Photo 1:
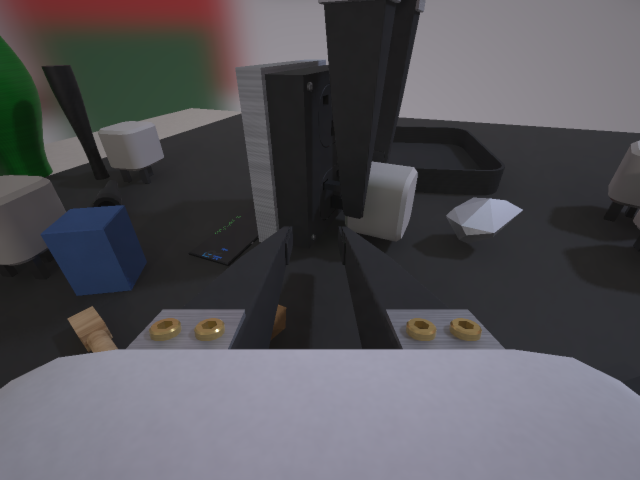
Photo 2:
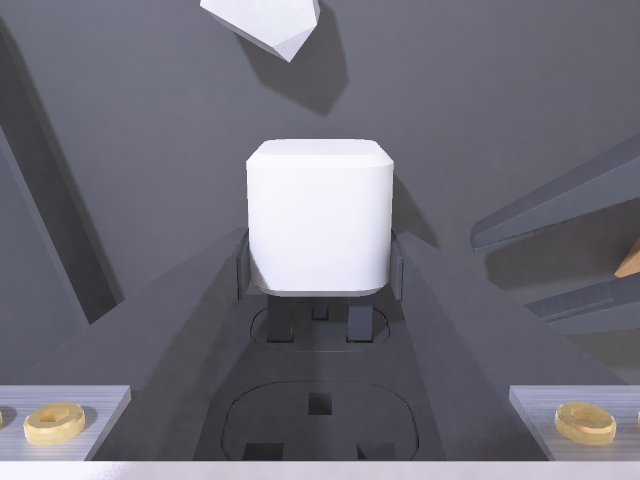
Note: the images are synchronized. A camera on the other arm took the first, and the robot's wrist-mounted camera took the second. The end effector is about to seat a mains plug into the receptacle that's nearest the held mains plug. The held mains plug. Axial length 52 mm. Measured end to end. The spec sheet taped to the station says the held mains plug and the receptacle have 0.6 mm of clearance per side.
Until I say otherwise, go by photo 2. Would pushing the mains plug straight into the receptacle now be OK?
Yes. It's lined up and straight, so slide it straight in.
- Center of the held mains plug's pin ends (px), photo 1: (332, 191)
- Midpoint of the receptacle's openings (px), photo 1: (332, 191)
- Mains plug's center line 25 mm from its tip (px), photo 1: (367, 197)
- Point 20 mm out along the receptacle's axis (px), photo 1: (359, 196)
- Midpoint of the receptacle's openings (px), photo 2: (320, 324)
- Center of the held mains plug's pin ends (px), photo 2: (319, 324)
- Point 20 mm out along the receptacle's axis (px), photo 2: (319, 259)
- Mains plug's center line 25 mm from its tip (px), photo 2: (319, 242)
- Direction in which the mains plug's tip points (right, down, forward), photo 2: [0.00, 0.96, 0.27]
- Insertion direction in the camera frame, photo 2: [0.00, 0.96, 0.27]
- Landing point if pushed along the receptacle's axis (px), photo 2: (320, 324)
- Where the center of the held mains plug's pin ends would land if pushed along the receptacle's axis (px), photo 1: (332, 191)
